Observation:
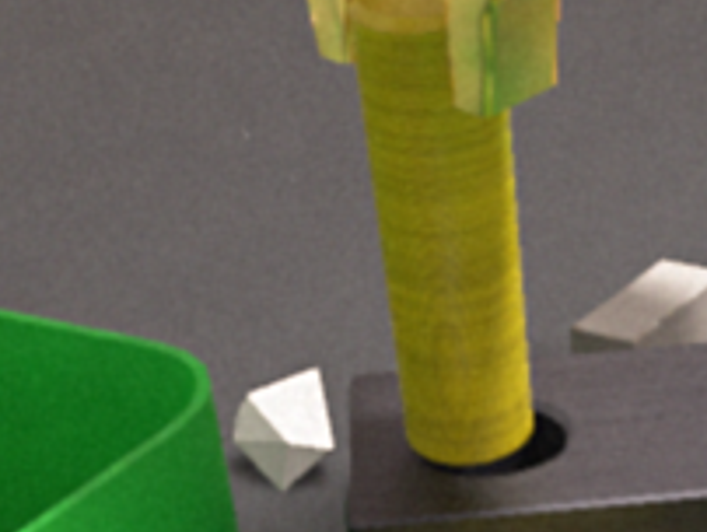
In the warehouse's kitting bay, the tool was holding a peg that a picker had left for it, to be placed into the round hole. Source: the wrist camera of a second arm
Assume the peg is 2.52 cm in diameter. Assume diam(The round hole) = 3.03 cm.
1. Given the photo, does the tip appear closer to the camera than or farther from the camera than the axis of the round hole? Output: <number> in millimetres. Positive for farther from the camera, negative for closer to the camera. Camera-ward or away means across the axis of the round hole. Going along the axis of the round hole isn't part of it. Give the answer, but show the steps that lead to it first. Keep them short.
Tip at [469, 433], round hole at [491, 434]
Gap along the axis ≈ 1.4 mm
Pushed straight in, it lands at [470, 439]
Its miss has a component of 2.9 px closer to the camera
Scale that way ≈ 2.41 px/mm
Offset = 2.9 / 2.41 = 1.2 mm
=> -1.2

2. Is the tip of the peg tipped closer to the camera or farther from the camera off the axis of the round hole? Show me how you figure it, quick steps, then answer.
If it were straight, the peg would be seen about 61° from end-on
It's seen about 55° from end-on
Its tail end leans 61 - 55 = 6° closer to the camera, so its tip points farther from the camera
=> farther

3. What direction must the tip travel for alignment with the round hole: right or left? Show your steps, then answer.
Tip at [469, 433], round hole at [491, 434]
Gap along the axis ≈ 1.4 mm
Pushed straight in, it lands at [470, 439]
Its miss has a component of 22.0 px left
Scale that way ≈ 4.99 px/mm
Offset = 22.0 / 4.99 = 4.4 mm
=> right
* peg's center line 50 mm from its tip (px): [445, 206]
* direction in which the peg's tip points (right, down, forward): [0.06, 0.75, 0.65]
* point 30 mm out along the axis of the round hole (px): [480, 296]
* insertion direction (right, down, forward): [0.06, 0.83, 0.56]
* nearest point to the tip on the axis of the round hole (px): [491, 428]
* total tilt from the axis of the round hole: 7 deg
